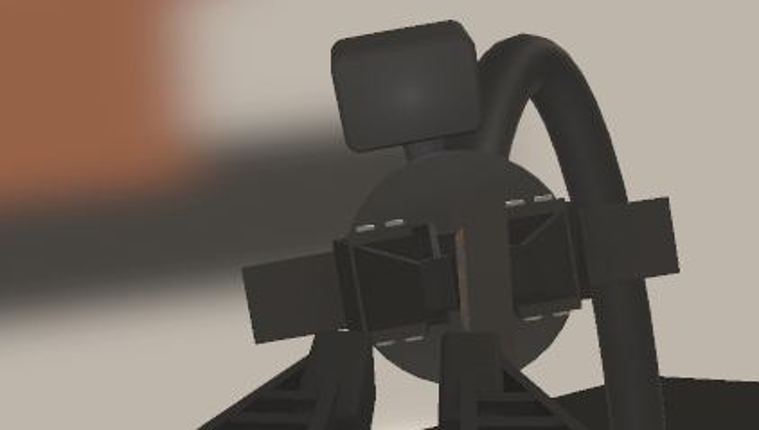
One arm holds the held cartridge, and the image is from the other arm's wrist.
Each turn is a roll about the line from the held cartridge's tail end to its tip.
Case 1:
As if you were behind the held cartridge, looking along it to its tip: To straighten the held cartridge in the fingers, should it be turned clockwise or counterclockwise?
clockwise

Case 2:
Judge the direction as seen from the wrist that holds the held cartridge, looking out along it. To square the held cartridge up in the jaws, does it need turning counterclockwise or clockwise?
clockwise

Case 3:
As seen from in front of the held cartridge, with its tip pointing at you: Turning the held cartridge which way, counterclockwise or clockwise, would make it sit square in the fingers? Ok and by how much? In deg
counterclockwise, 6 degrees
